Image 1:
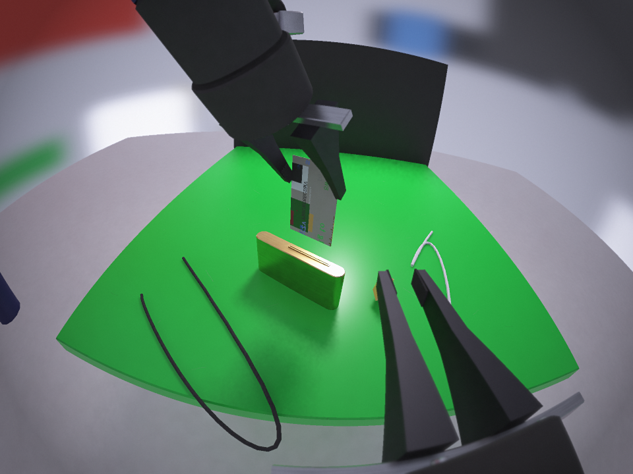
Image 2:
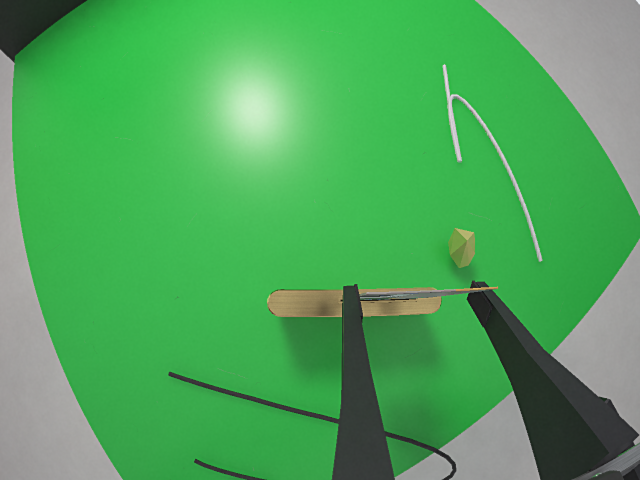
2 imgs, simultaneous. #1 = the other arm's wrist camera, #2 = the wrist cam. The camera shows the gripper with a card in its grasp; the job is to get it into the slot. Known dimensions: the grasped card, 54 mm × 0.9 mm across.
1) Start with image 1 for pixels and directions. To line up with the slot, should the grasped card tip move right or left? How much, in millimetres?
0.0 mm
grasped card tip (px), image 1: (309, 237)
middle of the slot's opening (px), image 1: (308, 254)
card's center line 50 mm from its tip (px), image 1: (312, 195)
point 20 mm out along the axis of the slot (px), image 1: (309, 240)
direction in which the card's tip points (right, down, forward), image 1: [-0.08, 0.83, 0.55]
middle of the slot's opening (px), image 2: (379, 299)
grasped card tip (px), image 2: (386, 298)
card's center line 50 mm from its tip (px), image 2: (409, 295)
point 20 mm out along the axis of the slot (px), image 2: (385, 299)
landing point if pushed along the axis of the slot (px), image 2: (379, 299)
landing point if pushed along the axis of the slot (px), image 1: (308, 254)
